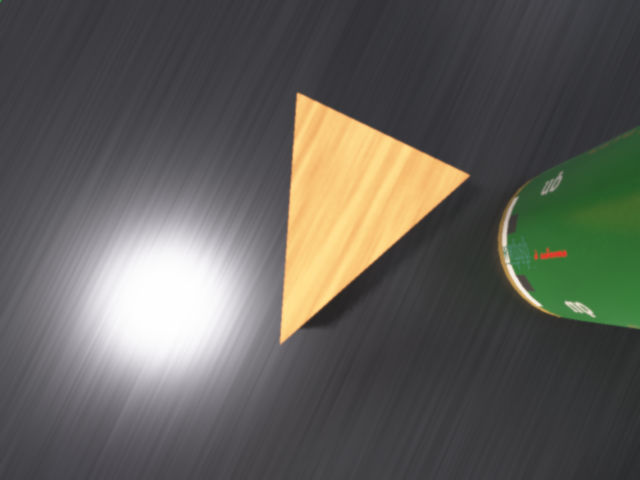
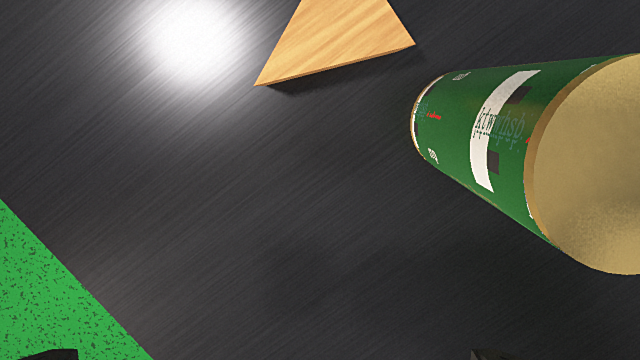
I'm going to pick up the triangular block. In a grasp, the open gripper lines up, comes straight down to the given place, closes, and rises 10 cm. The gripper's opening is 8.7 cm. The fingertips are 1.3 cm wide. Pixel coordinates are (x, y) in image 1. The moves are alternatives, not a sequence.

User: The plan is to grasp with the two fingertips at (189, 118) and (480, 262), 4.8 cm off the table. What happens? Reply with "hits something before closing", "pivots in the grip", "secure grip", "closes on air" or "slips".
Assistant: hits something before closing

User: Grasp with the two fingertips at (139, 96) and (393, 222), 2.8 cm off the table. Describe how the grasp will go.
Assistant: A finger hits the triangular block on the way in.

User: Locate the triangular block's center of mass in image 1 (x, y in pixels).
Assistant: (345, 212)

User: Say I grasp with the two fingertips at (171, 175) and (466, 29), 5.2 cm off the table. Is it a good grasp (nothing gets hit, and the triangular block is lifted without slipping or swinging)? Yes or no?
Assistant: No
